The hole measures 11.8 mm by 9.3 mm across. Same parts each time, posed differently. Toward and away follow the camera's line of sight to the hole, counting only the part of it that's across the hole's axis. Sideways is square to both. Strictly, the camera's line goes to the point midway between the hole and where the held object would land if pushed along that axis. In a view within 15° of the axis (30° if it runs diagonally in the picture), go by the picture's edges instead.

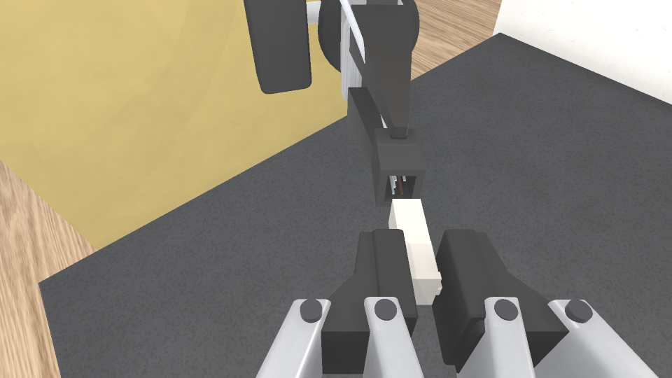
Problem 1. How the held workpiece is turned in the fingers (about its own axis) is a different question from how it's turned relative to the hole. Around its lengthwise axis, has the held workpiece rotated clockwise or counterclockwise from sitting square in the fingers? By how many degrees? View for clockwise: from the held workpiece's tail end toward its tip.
0.0°

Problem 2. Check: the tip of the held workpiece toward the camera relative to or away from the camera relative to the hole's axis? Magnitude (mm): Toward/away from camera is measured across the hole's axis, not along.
0.0 mm

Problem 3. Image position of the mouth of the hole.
(399, 189)

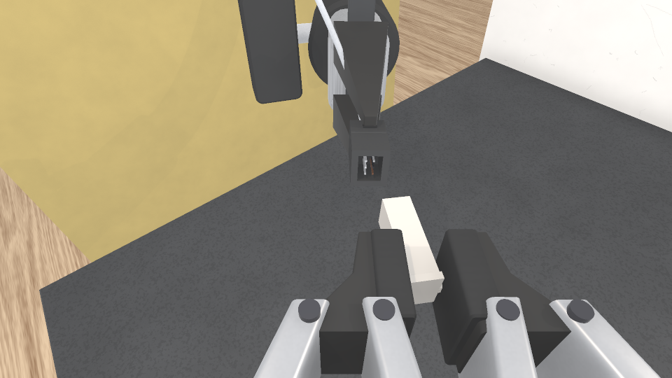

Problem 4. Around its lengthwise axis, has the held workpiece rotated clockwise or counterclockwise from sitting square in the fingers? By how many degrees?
Clockwise, 0.6°

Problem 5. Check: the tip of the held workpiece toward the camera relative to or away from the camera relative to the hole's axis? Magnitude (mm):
Toward, 5.7 mm

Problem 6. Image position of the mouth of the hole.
(369, 168)

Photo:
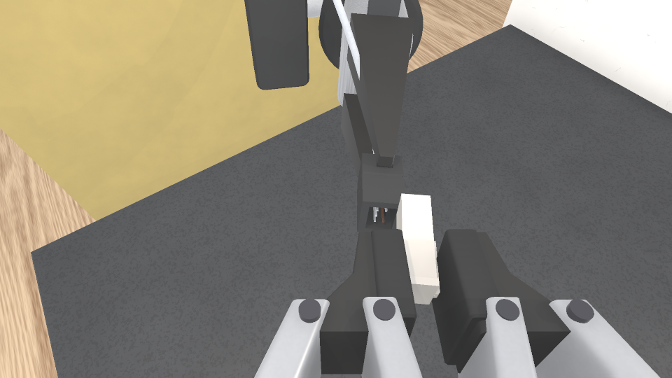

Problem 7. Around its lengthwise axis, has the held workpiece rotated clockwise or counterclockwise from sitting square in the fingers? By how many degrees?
Counterclockwise, 0.4°

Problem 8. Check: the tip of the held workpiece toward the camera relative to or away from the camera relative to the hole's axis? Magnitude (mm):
Toward, 10.4 mm

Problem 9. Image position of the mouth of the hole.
(380, 218)

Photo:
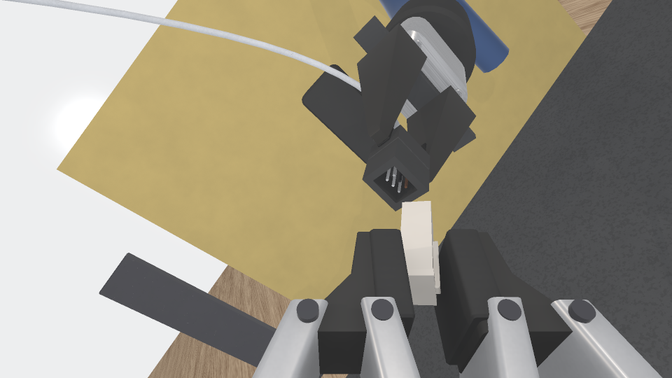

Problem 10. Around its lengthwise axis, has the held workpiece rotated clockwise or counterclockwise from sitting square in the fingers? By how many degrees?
Counterclockwise, 13.6°

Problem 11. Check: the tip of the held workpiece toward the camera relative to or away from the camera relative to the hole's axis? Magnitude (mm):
Away, 3.9 mm

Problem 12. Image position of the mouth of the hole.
(395, 185)

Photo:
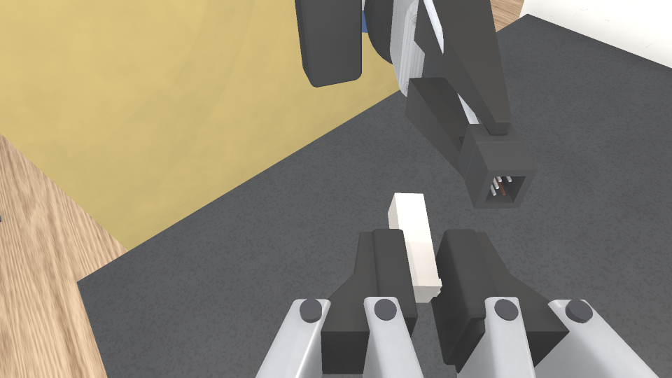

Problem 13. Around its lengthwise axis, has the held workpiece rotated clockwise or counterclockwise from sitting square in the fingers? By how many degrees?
Clockwise, 3.3°

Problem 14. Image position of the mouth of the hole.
(504, 190)

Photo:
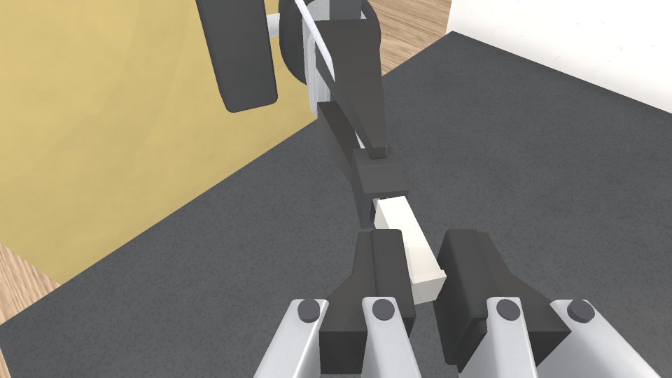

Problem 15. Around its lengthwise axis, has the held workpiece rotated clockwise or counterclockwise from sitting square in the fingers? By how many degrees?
Clockwise, 0.6°

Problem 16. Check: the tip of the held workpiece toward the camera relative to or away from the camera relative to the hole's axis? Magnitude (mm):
Toward, 5.5 mm

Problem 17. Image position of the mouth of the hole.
(384, 210)

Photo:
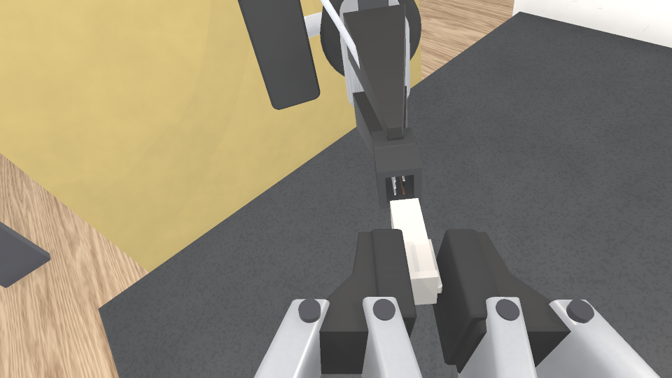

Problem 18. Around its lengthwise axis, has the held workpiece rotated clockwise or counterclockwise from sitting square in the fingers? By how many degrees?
Counterclockwise, 8.7°

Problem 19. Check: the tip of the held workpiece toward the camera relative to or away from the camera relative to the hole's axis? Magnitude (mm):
Toward, 0.1 mm

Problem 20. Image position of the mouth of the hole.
(400, 189)

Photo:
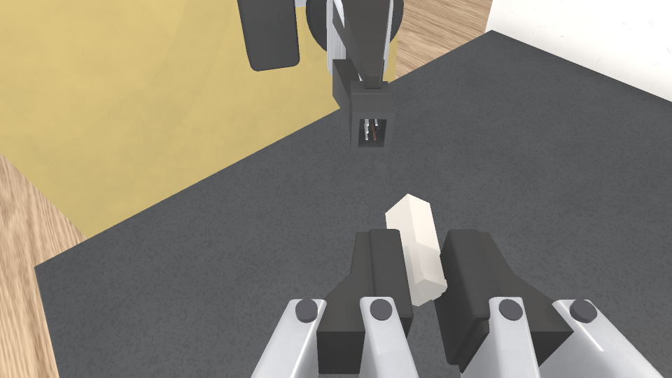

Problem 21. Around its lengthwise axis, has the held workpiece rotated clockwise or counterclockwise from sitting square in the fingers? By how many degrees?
Clockwise, 30.8°

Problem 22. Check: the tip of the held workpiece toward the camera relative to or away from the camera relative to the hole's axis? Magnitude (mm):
Away, 10.3 mm

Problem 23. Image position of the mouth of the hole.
(372, 133)
